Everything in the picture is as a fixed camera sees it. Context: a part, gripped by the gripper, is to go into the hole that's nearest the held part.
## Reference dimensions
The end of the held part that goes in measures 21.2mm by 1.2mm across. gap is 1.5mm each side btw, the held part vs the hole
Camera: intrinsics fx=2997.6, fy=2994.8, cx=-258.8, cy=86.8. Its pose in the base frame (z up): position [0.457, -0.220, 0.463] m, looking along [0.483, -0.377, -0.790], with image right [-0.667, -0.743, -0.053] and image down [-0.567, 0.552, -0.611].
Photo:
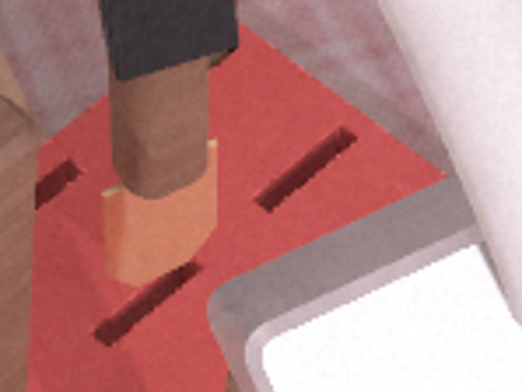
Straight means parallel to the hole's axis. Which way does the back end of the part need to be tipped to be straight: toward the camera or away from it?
The back end needs to be tipped away from the camera.
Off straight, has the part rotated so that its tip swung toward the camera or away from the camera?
Away from the camera
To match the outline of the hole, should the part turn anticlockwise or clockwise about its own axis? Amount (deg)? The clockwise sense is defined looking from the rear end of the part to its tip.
17° anticlockwise
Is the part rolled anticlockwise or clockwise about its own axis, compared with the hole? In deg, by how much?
17° clockwise
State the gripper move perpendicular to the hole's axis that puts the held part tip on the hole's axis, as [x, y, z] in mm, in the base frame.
[1.5, 1.6, 0.0]
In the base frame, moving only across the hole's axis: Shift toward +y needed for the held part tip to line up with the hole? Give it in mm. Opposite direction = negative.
1.6
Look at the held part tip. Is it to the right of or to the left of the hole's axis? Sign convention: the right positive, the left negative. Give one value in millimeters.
2.2
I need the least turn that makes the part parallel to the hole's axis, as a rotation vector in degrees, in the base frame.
[5, -1, 0]
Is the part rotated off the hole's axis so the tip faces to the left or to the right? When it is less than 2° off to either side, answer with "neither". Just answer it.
right
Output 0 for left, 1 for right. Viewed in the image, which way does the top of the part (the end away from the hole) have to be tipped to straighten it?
1
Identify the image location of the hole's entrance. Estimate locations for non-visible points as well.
(147, 299)
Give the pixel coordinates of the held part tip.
(162, 273)
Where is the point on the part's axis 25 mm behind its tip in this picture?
(160, 194)
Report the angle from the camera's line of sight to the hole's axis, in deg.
34
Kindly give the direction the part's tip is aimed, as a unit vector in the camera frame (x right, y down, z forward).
[0.12, 0.58, 0.81]
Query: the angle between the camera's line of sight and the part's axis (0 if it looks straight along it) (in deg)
32
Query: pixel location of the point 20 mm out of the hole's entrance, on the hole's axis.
(153, 234)
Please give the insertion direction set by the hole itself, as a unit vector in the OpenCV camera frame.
[0.05, 0.61, 0.79]
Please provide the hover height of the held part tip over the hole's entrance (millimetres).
8.0
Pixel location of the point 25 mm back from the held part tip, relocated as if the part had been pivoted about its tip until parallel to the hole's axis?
(171, 189)
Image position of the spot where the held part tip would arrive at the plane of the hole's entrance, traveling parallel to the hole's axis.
(159, 298)
